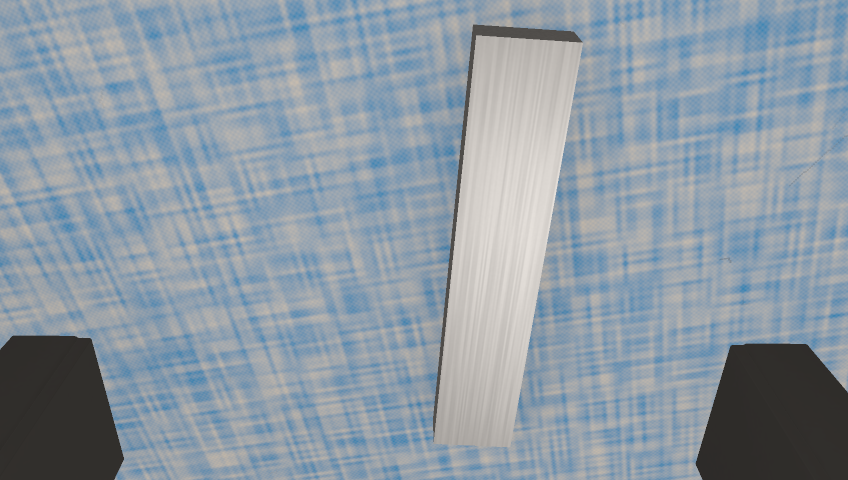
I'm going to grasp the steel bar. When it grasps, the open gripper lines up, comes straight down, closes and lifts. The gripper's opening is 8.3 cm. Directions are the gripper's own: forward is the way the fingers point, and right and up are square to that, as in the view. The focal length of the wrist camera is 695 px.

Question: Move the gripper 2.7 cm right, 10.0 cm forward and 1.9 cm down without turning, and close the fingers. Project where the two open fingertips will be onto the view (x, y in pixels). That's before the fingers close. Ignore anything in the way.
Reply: (363, 203) and (662, 207)

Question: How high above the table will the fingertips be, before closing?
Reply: 2.3 cm

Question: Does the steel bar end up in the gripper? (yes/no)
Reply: no
